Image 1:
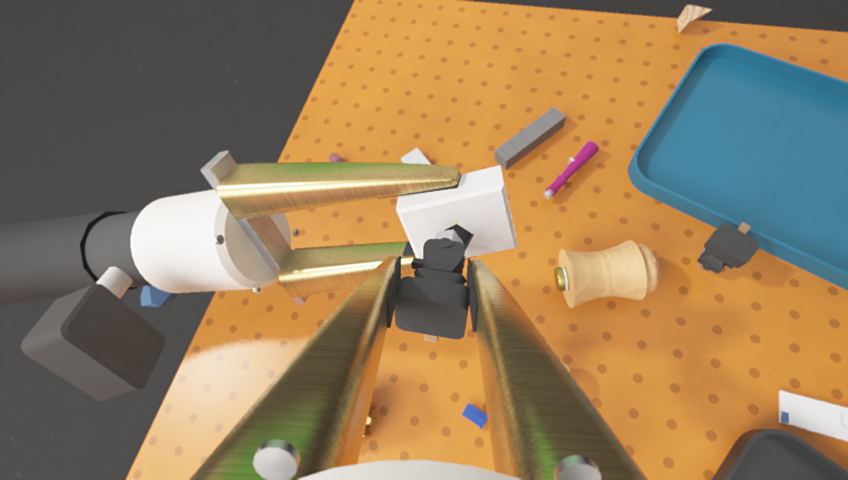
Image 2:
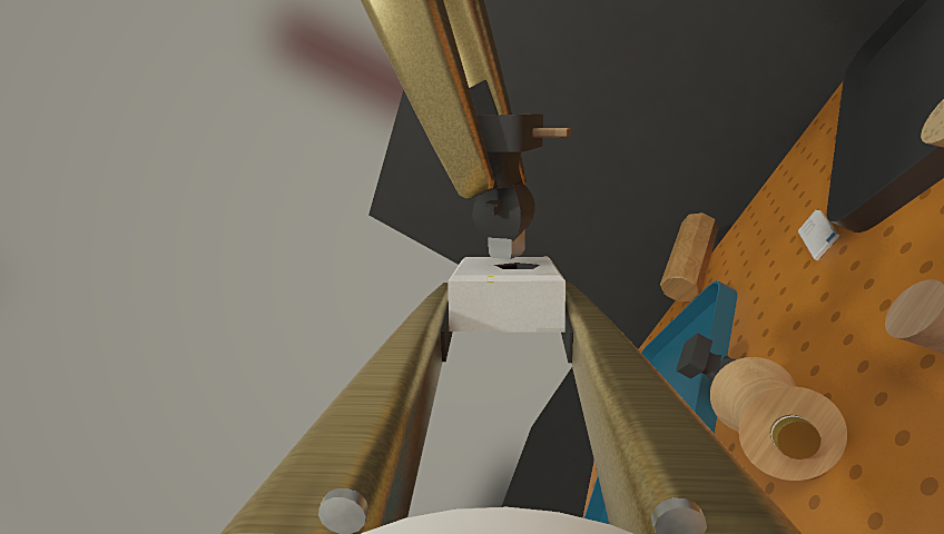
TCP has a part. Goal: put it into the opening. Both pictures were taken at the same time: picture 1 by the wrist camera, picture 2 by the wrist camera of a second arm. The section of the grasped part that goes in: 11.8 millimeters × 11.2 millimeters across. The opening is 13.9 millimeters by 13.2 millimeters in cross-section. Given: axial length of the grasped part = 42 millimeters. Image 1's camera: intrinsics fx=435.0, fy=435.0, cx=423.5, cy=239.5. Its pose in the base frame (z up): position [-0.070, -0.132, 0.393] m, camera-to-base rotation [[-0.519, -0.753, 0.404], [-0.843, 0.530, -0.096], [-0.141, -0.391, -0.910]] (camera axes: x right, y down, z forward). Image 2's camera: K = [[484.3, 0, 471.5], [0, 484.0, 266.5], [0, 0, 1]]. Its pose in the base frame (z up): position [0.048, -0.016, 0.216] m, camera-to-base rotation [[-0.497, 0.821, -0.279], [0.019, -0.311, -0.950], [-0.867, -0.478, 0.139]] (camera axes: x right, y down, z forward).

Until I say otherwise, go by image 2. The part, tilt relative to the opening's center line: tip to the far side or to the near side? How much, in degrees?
9 degrees to the far side

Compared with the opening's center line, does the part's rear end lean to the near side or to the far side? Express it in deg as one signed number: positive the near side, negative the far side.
9

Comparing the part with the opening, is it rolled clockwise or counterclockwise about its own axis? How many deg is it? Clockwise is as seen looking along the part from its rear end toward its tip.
18 degrees clockwise

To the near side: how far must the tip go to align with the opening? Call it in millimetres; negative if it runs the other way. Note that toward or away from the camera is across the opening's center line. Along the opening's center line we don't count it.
-1.8

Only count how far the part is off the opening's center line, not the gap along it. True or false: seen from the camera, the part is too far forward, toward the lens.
True
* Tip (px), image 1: (448, 238)
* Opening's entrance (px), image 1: (455, 238)
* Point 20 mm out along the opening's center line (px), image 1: (456, 271)
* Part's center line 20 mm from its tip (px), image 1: (440, 272)
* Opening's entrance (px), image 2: (517, 266)
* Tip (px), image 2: (505, 254)
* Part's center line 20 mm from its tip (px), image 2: (504, 191)
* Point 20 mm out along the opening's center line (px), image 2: (517, 202)
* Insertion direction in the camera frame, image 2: [0.01, 0.99, 0.15]
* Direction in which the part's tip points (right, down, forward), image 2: [0.03, 0.95, 0.30]
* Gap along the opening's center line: 3.8 mm
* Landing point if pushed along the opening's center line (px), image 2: (505, 266)
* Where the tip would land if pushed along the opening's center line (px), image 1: (449, 232)

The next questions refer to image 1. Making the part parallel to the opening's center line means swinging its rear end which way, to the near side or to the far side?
Near side

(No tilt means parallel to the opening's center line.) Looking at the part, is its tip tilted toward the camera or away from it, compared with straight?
toward
